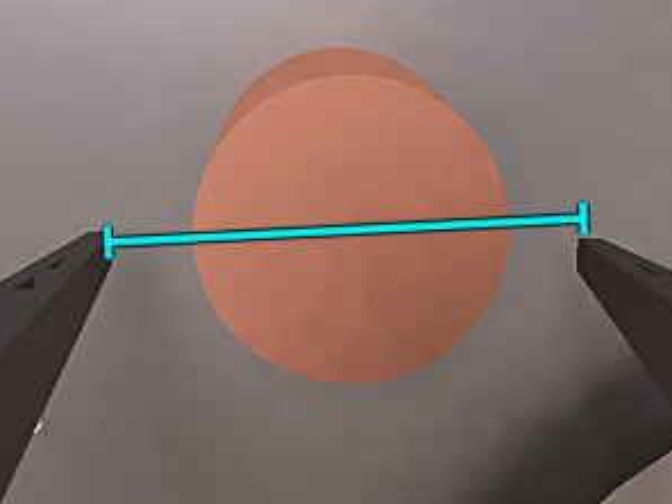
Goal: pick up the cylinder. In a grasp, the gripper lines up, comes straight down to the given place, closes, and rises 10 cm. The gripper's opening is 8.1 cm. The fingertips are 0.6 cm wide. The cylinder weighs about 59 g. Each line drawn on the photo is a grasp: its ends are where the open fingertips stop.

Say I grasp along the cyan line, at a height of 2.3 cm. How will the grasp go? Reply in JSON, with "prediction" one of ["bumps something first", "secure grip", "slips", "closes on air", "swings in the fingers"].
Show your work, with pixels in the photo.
Open fingertips: (107, 242) and (583, 218)
Way in: clear.
The fingers overlap it by 1.2 cm from their tips.
Width at the pads: 4.8 cm
Once gripped, the pads press on it head-on.
Weight: about 59 g
Center of mass: (343, 196), 0.4 cm horizontally from the middle of where it's gripped
The pads can hold that.
Answer: {"prediction": "secure grip"}
